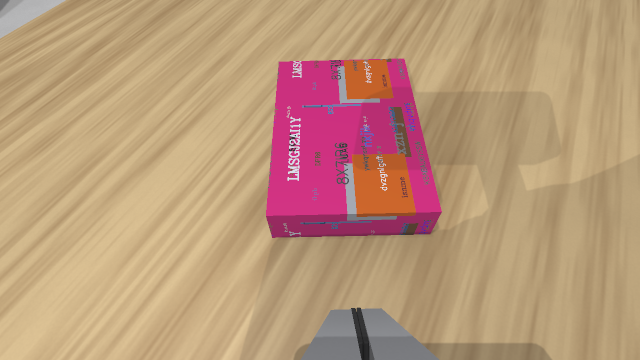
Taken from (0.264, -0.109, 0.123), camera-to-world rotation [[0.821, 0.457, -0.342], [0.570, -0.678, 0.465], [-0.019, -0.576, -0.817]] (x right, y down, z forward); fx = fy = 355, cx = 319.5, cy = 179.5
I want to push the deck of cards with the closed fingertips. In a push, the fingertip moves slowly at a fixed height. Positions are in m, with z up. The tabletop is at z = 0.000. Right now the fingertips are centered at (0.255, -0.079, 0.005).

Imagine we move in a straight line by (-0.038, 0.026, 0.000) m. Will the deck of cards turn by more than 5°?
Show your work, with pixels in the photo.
The push goes from (356, 317) to (308, 202).
In the photo, it goes mostly up.
The center of mass is at (345, 137). Projected to the push's height, it's at (345, 142).
The push's line passes left of the center of mass.
Pushing up, left of the center of mass, turns it clockwise.
Answer: Yes

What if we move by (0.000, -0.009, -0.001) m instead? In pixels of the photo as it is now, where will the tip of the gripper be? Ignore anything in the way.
(341, 342)
